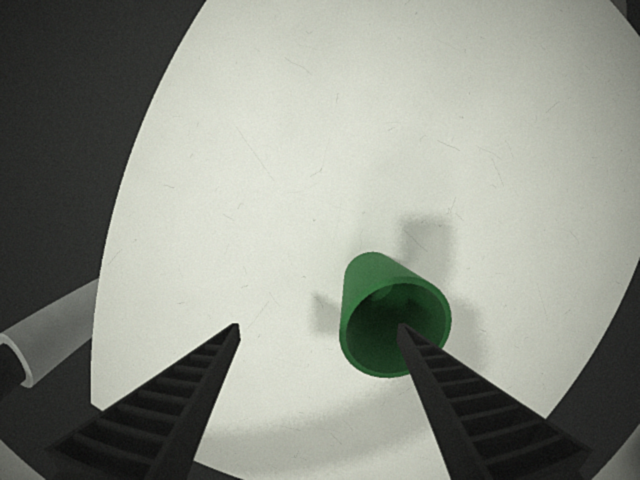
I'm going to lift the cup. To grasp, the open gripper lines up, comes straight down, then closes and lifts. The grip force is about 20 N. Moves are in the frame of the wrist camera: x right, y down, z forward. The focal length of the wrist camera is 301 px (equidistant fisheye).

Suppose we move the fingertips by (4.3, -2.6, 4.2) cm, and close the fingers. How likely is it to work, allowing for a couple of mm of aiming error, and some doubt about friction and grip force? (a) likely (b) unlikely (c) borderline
b

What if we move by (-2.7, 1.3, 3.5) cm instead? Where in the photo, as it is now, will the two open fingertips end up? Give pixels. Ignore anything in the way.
(211, 332) and (332, 337)

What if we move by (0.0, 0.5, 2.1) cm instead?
(250, 330) and (386, 330)

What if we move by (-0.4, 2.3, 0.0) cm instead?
(236, 378) and (386, 379)

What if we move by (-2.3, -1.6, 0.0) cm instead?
(190, 294) and (346, 298)

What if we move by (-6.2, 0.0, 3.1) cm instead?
(154, 308) and (267, 315)

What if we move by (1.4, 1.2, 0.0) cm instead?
(272, 358) and (425, 354)

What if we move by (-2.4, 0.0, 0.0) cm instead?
(190, 328) and (343, 334)

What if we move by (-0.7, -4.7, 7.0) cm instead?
(256, 229) and (361, 229)
